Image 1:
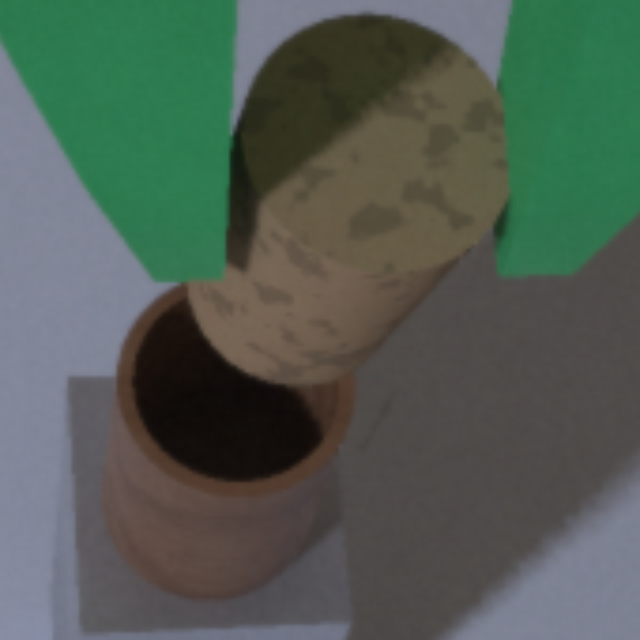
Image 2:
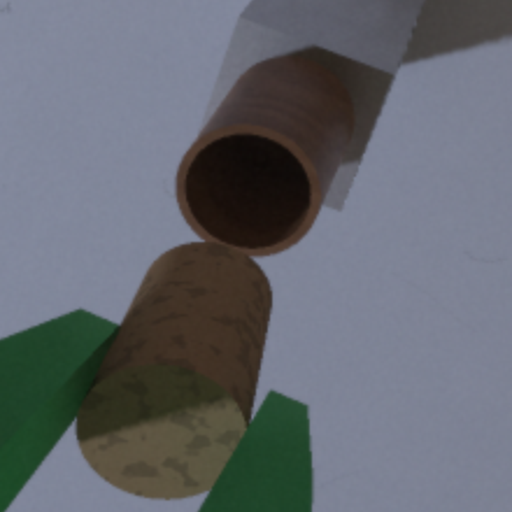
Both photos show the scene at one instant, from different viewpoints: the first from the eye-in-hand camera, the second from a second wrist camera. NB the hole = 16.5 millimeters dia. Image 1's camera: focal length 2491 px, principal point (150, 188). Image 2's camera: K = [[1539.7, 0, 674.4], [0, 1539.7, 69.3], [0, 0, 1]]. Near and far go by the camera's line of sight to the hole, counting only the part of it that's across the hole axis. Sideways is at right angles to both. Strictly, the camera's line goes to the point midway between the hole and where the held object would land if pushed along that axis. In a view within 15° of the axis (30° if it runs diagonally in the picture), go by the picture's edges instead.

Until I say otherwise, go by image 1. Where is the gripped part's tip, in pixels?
(292, 283)
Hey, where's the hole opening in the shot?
(236, 382)
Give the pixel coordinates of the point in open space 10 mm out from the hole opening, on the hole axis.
(247, 335)
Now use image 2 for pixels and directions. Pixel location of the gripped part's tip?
(207, 297)
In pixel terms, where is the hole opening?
(248, 191)
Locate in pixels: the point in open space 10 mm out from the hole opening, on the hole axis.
(230, 222)
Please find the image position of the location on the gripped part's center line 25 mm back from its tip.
(163, 427)
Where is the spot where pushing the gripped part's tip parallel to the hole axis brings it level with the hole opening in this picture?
(254, 210)
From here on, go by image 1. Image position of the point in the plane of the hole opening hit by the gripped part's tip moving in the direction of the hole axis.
(257, 408)
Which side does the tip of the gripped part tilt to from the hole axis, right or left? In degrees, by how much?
left, 6°
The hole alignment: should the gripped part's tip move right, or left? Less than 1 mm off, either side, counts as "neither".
left
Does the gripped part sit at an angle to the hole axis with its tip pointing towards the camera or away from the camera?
away
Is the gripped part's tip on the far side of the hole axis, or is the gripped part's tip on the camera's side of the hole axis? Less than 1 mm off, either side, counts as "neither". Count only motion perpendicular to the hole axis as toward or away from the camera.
camera's side
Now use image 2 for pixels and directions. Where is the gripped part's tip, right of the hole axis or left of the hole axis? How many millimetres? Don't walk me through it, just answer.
right, 1.8 mm
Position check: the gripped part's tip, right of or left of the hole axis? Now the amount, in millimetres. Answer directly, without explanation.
right, 1.8 mm
